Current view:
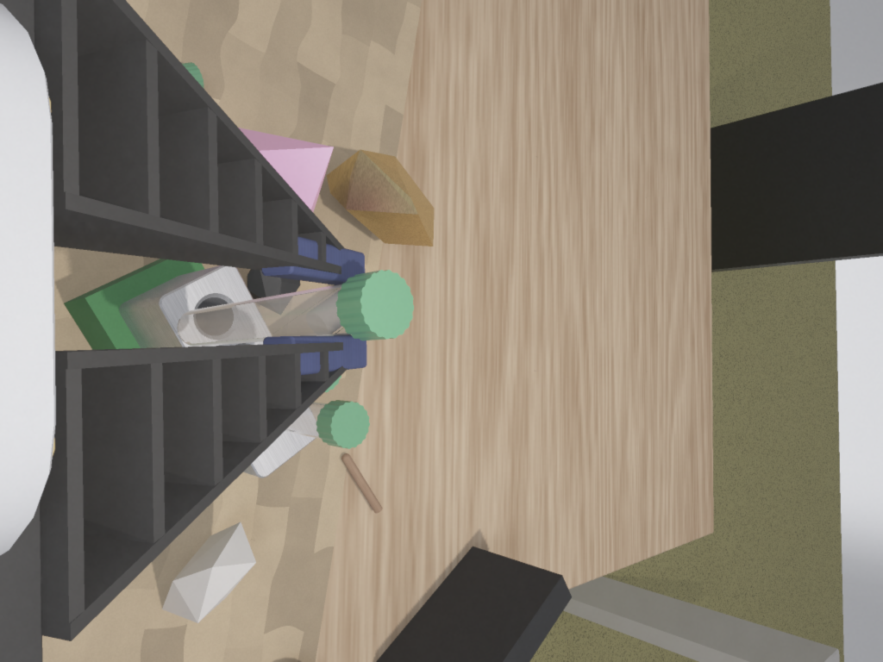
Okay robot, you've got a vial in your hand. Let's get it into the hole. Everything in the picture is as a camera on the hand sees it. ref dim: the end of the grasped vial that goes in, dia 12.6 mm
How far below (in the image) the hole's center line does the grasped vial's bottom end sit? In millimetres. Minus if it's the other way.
3.6
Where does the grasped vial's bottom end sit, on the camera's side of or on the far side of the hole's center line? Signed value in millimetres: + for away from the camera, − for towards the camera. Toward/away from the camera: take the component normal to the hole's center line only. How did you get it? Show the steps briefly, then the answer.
Leading end at [194, 328], hole at [216, 316]
Gap along the axis ≈ 17.6 mm
Pushed straight in, it lands at [176, 329]
Its miss has a component of 41.8 px towards the camera
Scale that way ≈ 2.67 px/mm
Offset = 41.8 / 2.67 = 15.7 mm
Answer: -15.7
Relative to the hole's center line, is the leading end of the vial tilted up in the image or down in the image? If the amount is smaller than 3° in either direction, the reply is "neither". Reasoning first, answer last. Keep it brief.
Leading end at [194, 328]
50 mm back along its center line: [268, 319]
If it were straight, that would be at [262, 323]
The difference has a component of 3.7 px up in the image
At about 3.49 px/mm, that's 3.7 / 3.49 = 1.1 mm
Its tail end leans asin(1.1 / 50) = 1° that way, so its leading end points down in the image
Answer: neither
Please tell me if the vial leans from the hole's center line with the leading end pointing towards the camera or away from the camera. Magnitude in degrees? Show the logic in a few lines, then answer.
Leading end at [194, 328]
50 mm back along its center line: [268, 319]
If it were straight, that would be at [262, 323]
The difference has a component of 6.5 px away from the camera
At about 3.23 px/mm, that's 6.5 / 3.23 = 2.0 mm
Its tail end leans asin(2.0 / 50) = 2° that way, so its leading end points towards the camera
Answer: towards, 2°
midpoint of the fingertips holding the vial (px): [352, 310]
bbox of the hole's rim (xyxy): [197, 297, 235, 335]
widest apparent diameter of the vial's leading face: 33 px
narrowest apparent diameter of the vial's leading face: 32 px
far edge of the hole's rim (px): [235, 314]
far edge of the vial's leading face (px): [210, 326]
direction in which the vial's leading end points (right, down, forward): [-0.70, 0.06, 0.71]
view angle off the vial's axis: 23°
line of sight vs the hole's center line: 23°
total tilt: 3°
